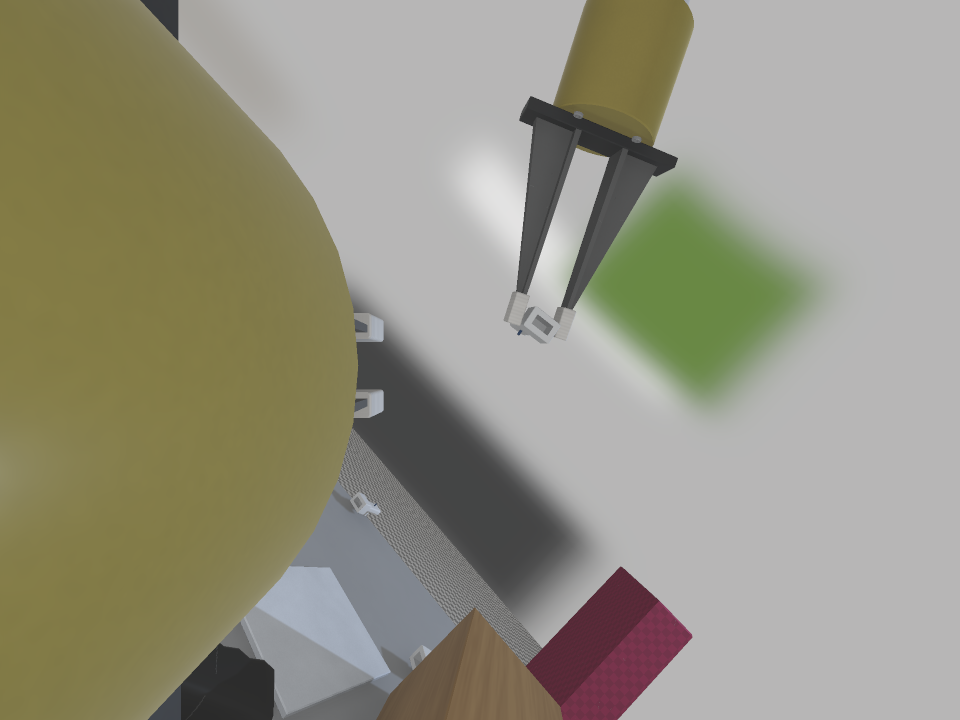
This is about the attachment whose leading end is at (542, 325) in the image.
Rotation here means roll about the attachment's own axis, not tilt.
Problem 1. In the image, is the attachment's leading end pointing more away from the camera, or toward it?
Toward
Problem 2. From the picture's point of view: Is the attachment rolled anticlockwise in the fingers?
No
